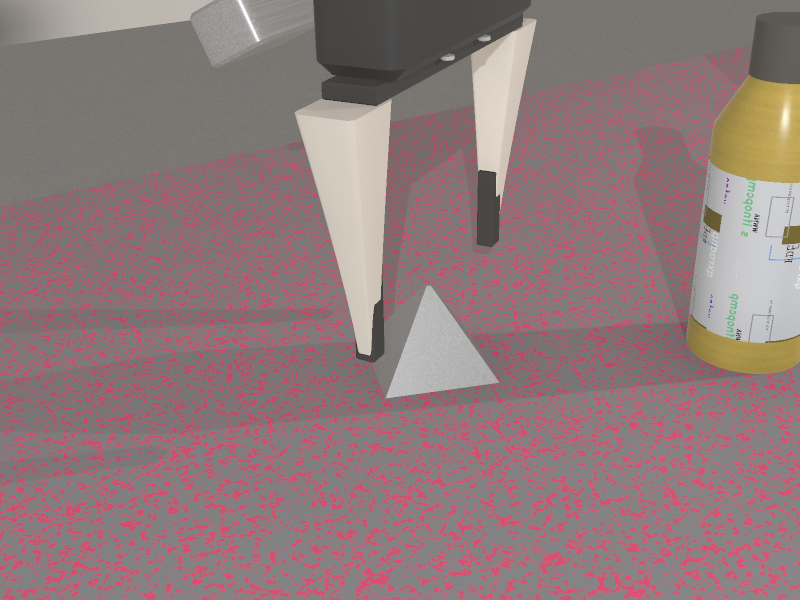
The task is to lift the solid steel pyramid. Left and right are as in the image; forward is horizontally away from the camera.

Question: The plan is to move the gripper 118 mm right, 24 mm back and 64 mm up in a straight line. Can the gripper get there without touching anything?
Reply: No.
